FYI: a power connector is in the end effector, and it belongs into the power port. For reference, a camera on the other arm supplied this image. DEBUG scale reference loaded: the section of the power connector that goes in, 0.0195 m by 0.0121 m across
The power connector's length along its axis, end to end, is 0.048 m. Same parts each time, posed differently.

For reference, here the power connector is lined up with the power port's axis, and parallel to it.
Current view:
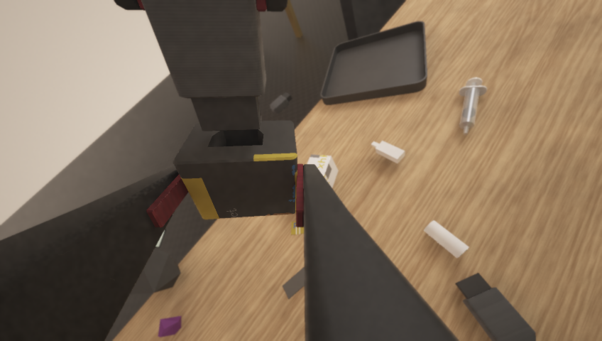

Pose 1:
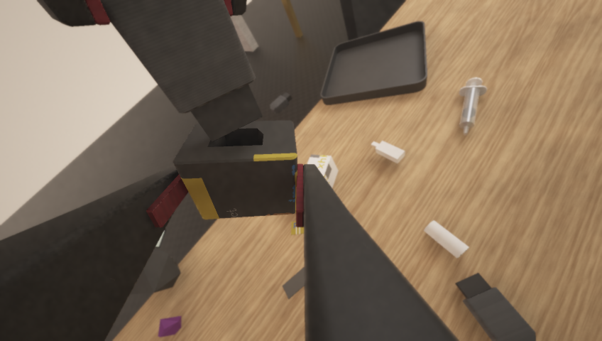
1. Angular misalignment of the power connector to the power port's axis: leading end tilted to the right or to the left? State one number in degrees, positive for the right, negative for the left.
15.8
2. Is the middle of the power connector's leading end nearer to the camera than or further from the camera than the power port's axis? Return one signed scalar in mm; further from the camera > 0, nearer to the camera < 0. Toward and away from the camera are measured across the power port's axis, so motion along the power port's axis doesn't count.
0.1

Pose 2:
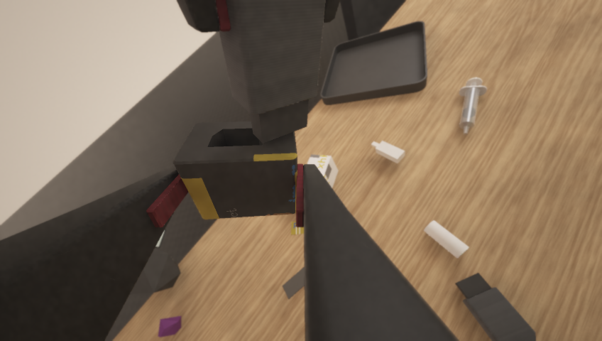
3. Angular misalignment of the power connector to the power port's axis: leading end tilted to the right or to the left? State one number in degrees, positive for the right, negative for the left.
-0.5
